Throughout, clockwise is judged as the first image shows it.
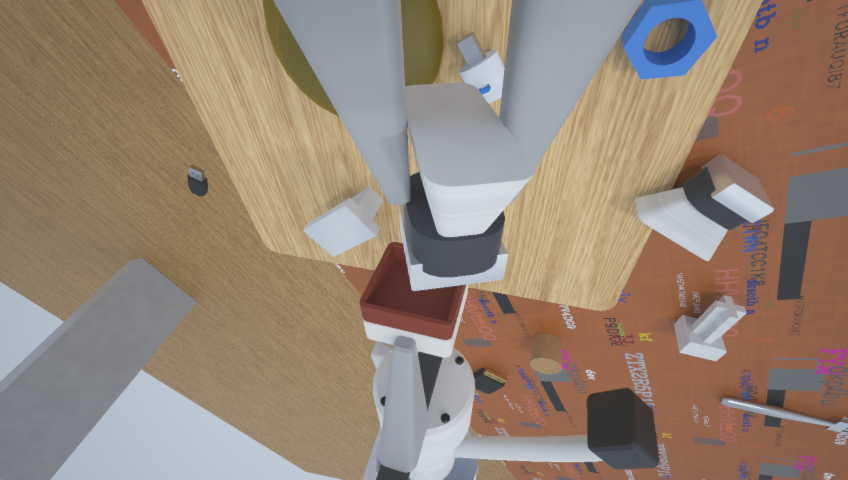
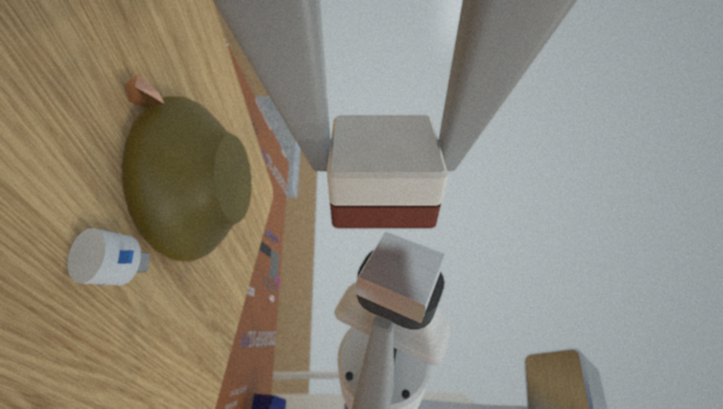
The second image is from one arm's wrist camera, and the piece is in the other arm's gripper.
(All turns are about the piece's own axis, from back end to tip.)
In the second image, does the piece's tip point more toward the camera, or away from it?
toward
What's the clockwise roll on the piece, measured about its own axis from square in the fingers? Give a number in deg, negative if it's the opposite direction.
-9.1
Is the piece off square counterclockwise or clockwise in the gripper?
counterclockwise
